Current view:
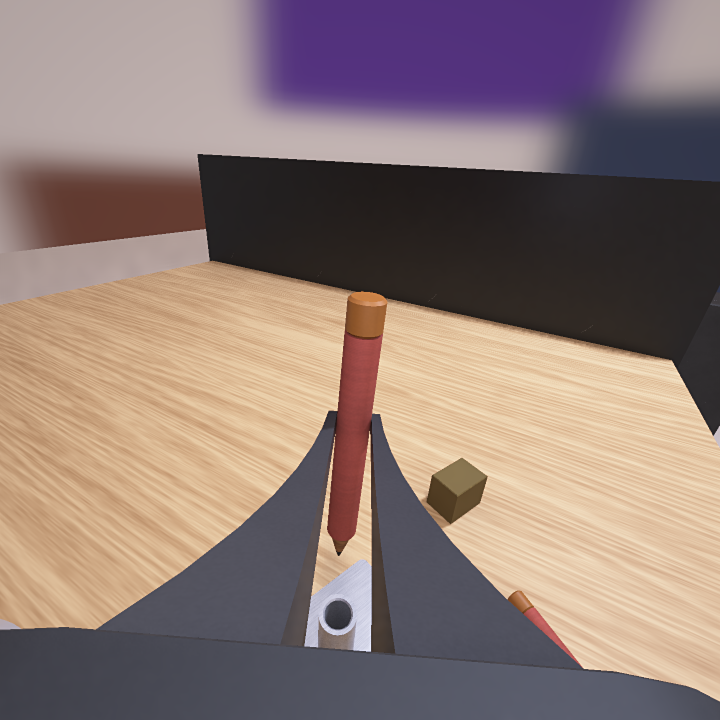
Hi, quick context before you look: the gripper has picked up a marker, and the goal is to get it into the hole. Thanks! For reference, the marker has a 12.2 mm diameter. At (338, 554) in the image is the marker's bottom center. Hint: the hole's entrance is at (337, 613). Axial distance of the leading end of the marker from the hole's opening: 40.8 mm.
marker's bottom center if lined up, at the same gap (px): (341, 559)
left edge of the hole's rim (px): (324, 612)
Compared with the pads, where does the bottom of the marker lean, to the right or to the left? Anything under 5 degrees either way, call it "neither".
neither
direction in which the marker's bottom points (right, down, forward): [-0.09, 0.90, 0.43]
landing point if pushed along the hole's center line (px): (335, 609)
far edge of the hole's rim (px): (338, 599)
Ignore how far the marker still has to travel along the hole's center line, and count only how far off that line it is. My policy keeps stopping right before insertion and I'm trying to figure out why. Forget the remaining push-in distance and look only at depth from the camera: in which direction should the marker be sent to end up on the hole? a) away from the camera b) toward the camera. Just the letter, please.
b
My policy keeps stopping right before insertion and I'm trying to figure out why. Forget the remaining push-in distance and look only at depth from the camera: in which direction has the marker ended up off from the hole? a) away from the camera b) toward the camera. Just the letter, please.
a
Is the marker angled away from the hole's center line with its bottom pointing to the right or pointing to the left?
left
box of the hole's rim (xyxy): [324, 599, 351, 628]
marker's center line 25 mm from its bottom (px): (343, 514)
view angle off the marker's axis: 36 degrees
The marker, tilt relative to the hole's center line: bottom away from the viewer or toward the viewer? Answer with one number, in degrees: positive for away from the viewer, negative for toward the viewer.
-1
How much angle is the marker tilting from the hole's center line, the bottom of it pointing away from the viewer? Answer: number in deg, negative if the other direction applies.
-1
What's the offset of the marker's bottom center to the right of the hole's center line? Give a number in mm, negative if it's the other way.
-1
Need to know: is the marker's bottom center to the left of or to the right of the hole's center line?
left
